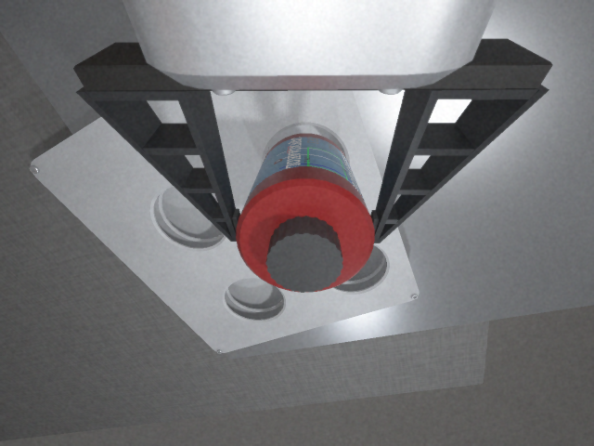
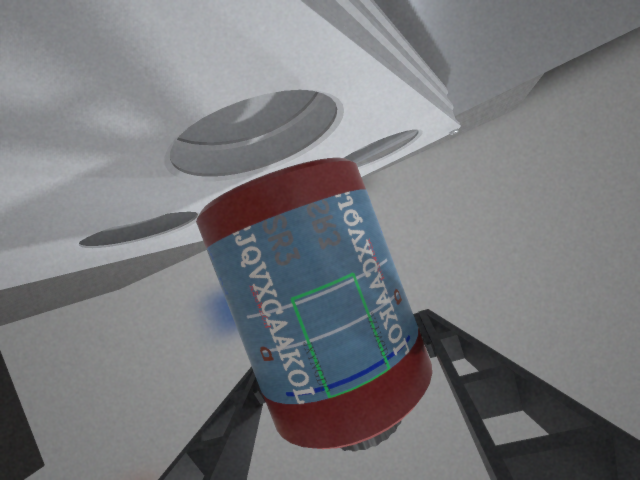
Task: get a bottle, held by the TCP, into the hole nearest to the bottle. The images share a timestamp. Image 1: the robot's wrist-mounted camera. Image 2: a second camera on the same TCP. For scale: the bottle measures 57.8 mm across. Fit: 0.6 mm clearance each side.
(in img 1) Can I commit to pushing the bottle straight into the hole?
Yes. It's lined up and straight, so guide it straight in.
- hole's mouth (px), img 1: (305, 168)
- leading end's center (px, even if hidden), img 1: (305, 177)
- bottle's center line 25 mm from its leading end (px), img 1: (305, 194)
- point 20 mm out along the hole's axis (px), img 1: (305, 179)
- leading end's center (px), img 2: (277, 191)
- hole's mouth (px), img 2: (260, 145)
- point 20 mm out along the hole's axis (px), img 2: (280, 198)
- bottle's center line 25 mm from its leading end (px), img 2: (303, 257)
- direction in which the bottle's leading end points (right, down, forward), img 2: [-0.36, -0.93, -0.01]
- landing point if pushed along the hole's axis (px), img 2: (260, 145)
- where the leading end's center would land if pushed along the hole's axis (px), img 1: (305, 168)
